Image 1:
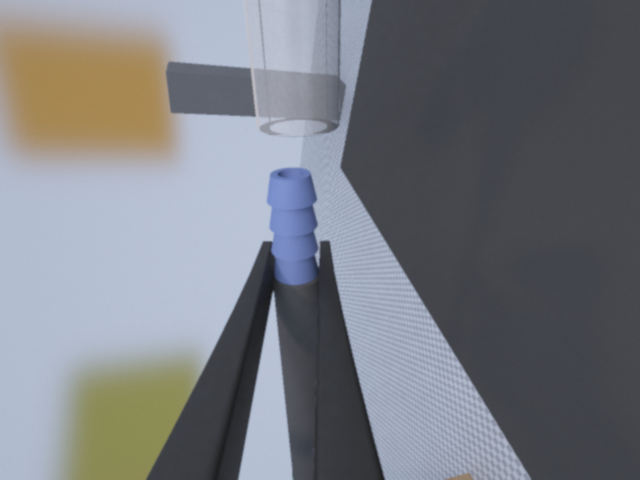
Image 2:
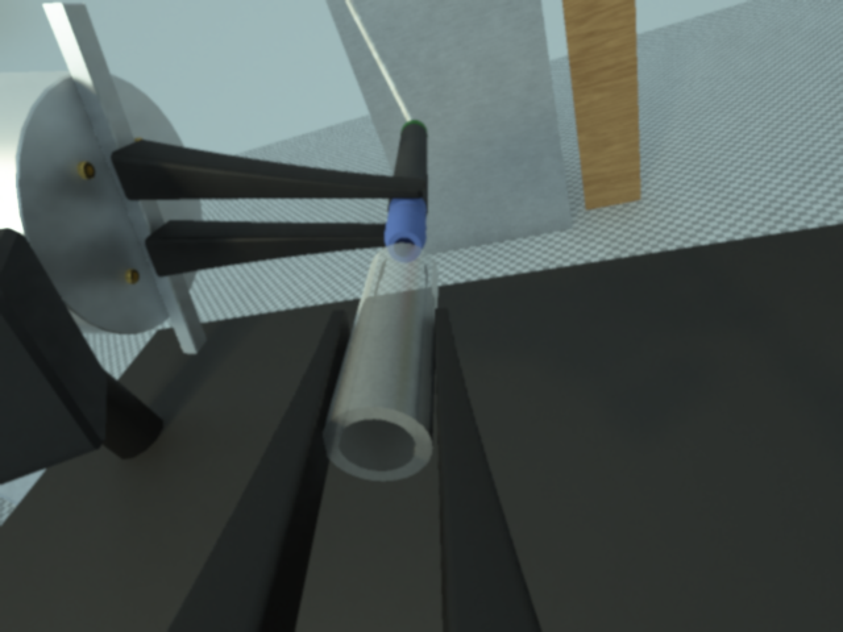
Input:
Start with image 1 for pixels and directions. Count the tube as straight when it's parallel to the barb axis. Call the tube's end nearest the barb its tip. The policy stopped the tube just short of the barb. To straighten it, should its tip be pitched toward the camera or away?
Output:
Its tip should be pitched toward the camera.
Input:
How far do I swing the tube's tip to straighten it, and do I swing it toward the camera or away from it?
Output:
2°, toward the camera
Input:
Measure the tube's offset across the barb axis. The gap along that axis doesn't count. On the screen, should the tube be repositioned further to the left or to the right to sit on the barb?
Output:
It should be repositioned further to the left.
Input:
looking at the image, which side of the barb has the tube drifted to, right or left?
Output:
right
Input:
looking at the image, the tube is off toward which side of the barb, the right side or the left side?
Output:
the right side
